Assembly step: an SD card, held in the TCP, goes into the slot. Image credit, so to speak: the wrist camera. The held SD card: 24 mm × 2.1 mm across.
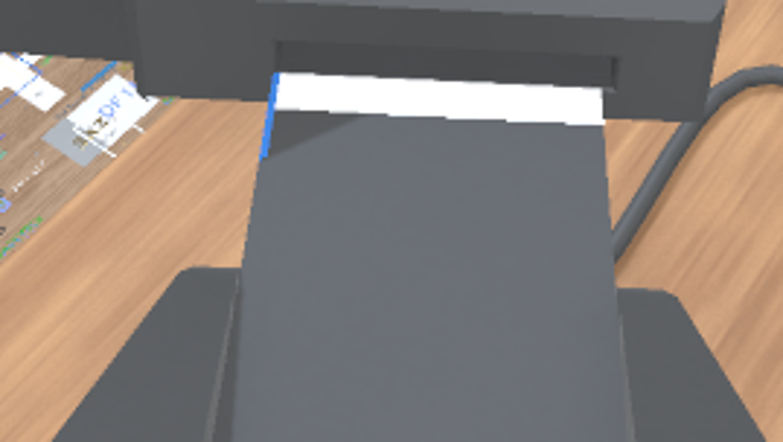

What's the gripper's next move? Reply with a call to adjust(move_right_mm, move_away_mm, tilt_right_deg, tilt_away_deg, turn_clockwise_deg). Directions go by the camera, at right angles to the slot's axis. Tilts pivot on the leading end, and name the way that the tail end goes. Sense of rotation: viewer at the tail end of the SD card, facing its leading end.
adjust(0.6, -0.2, 0, 0, 0)

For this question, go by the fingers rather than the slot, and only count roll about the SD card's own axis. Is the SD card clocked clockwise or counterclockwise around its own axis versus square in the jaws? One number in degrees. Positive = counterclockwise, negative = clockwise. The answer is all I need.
0.0

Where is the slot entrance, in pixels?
(445, 66)

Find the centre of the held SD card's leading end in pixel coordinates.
(436, 88)

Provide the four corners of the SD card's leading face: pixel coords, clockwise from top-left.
(273, 70), (600, 86), (598, 106), (274, 90)

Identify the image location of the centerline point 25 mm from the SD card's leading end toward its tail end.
(421, 409)

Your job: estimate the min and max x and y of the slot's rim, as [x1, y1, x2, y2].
[276, 42, 617, 90]

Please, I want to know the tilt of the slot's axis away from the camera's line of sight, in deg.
47.6°

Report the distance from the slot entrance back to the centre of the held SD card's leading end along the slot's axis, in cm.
0.2 cm

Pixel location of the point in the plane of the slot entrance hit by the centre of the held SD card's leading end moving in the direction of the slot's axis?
(437, 67)
